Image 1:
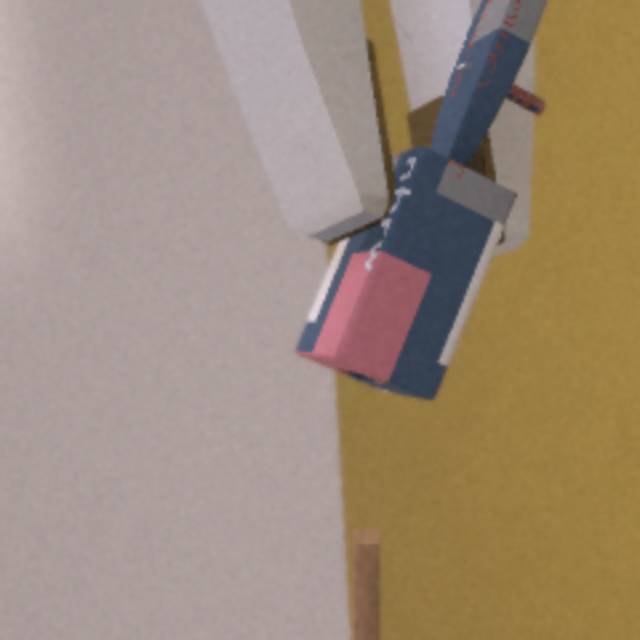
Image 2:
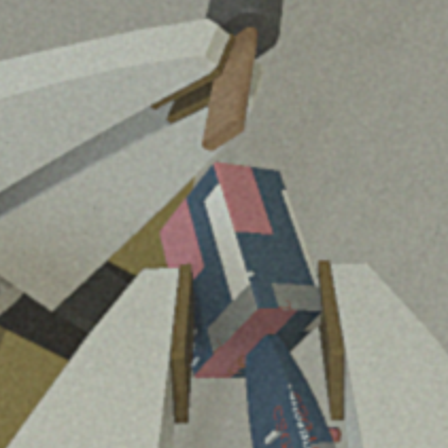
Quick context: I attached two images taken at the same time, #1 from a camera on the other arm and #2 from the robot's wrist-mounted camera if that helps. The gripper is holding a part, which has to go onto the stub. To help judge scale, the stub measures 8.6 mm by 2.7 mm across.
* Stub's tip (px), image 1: [366, 536]
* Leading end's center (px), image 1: [360, 376]
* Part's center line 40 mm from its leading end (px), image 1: [501, 29]
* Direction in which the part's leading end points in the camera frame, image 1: [-0.38, 0.93, -0.04]
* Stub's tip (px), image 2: [222, 136]
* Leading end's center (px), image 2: [218, 201]
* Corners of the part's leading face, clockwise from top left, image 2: [213, 159], [282, 169], [223, 238], [157, 232]
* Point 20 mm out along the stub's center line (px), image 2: [207, 228]
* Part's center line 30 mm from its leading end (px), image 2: [277, 400]
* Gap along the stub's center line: 16.6 mm
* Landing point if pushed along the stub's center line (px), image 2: [230, 126]
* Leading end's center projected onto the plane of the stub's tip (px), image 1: [361, 532]
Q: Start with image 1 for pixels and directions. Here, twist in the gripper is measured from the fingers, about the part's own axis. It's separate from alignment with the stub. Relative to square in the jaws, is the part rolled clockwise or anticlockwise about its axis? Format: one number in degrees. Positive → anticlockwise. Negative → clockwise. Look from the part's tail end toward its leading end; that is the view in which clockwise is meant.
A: -31.7
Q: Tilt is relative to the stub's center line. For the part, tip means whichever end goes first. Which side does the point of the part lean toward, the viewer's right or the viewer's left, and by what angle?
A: The viewer's left, 22.3°
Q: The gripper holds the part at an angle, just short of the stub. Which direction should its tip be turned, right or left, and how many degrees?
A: Right, 22.3 degrees
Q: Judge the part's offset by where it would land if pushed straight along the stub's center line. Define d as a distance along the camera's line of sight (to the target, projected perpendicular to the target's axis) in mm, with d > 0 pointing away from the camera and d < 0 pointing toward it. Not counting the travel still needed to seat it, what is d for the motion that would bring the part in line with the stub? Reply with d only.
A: -2.4
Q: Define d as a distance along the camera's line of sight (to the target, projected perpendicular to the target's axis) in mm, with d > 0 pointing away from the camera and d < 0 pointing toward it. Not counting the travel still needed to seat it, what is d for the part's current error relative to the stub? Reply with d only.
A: 2.4
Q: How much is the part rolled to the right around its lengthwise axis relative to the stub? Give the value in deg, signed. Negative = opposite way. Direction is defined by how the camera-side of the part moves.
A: 17.0
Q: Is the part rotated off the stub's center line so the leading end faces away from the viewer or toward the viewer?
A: Toward
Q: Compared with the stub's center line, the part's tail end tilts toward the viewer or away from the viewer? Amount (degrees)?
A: Away, 7.2°
